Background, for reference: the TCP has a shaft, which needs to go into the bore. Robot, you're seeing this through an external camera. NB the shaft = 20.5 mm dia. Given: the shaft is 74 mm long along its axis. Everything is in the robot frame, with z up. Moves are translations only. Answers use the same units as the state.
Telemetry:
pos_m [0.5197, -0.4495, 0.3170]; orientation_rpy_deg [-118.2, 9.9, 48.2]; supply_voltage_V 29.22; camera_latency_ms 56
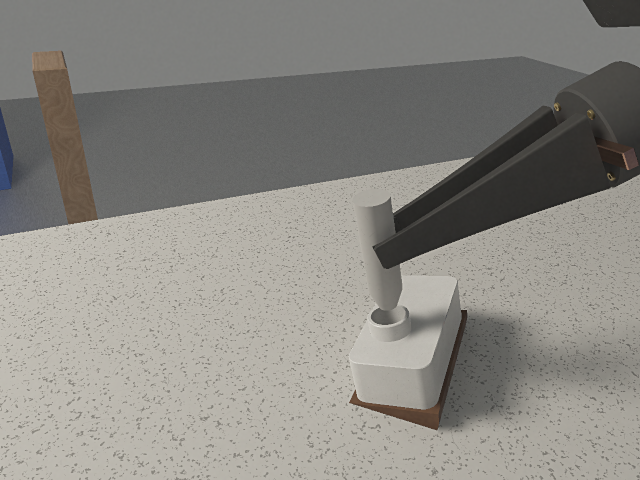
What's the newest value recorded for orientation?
[-118.2, 9.9, 48.2]
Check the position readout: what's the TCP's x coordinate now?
0.5197 m
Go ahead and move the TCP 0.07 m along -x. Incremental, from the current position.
[-0.0700, 0.0000, 0.0000]
